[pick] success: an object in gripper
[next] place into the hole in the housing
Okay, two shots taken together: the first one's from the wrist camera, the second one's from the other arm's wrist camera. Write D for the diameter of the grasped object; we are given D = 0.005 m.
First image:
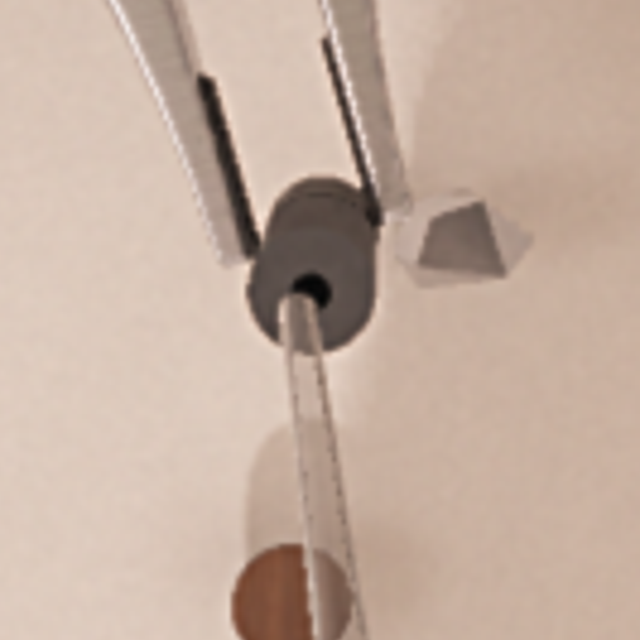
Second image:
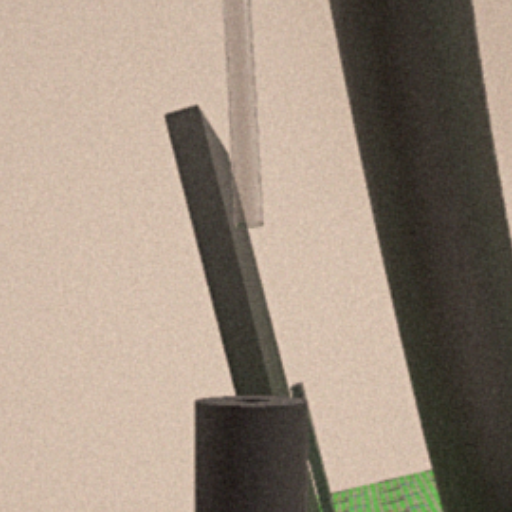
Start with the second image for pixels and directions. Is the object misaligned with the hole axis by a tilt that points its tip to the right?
yes

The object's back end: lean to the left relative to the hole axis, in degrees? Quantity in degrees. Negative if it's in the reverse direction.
3

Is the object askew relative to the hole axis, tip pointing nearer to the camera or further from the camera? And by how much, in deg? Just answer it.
nearer, 6°

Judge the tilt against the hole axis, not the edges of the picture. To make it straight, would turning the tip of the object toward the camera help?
No

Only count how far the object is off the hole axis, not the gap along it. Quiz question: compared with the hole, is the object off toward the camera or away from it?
Toward it

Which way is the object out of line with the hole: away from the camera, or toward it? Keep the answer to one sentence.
It is out of line toward the camera.

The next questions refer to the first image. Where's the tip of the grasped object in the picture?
[297, 311]

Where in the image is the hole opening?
[311, 292]

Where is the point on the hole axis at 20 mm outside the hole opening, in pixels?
[305, 322]

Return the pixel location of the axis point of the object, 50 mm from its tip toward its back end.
[315, 442]

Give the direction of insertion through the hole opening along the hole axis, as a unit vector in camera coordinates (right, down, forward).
[0.01, -0.22, 0.98]

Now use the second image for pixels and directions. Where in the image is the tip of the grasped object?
[249, 224]

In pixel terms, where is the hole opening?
[251, 400]

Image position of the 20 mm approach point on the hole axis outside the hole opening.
[251, 286]

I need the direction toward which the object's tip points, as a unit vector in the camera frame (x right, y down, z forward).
[0.06, 1.00, -0.08]

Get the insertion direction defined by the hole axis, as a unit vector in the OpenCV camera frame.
[0.00, 1.00, 0.02]

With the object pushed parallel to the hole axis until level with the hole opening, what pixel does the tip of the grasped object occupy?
[248, 402]

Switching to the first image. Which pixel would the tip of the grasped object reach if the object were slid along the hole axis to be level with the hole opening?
[306, 266]

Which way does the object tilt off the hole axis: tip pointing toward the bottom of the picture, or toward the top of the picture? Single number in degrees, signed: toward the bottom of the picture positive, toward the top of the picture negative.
-5
